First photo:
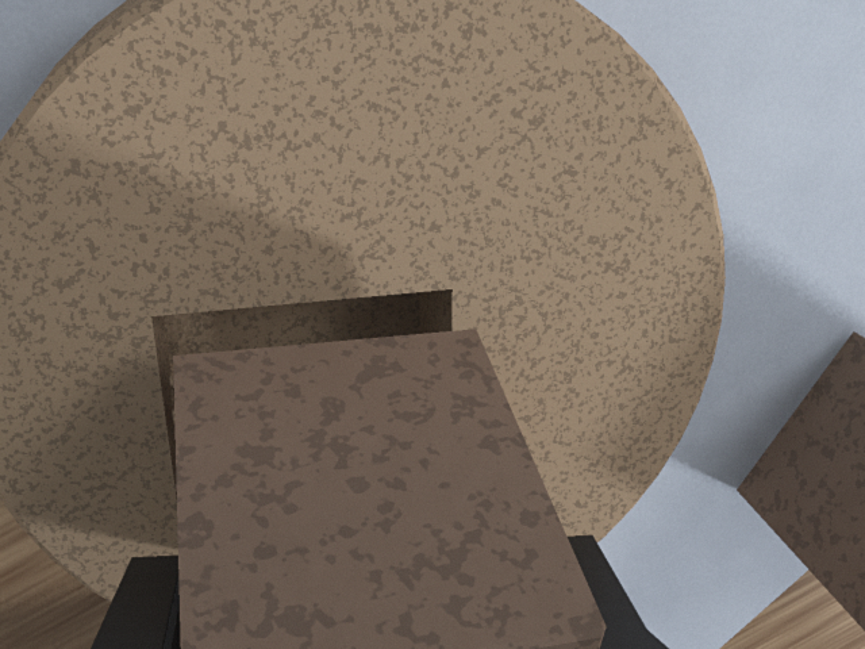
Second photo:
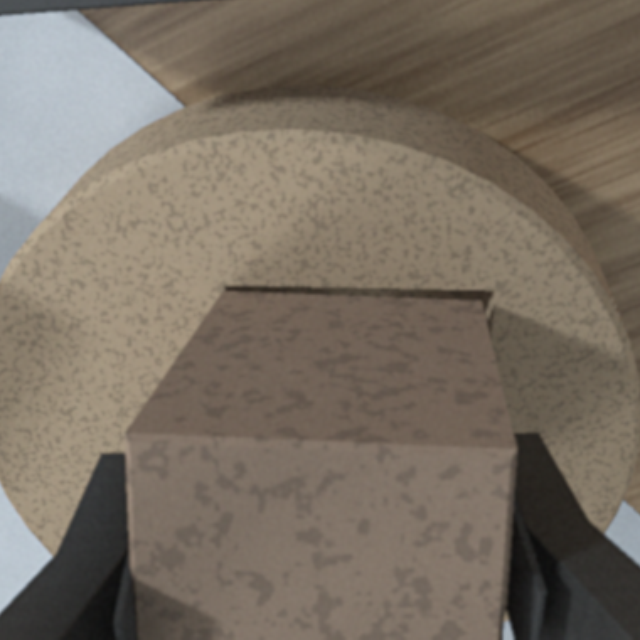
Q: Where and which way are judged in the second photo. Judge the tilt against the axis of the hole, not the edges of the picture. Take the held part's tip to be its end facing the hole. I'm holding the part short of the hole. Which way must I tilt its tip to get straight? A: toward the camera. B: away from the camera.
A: A

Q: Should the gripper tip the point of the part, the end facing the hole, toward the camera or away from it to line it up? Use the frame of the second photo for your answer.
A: Toward the camera

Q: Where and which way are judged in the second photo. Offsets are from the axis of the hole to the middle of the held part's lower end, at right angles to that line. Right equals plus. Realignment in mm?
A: 1.6 mm

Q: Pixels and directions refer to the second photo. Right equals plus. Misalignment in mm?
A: -1.6 mm
